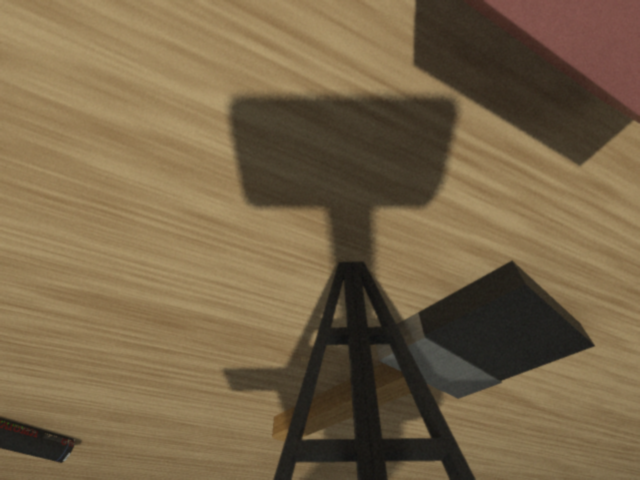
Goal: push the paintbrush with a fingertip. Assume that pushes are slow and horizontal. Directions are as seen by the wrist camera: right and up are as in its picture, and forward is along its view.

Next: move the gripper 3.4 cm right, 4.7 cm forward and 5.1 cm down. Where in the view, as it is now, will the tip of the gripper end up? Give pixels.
(409, 359)

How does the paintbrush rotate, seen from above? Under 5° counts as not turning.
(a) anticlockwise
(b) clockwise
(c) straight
c

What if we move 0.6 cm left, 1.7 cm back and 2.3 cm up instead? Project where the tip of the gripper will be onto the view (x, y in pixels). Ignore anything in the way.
(337, 197)

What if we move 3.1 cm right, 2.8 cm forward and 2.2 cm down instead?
(413, 310)
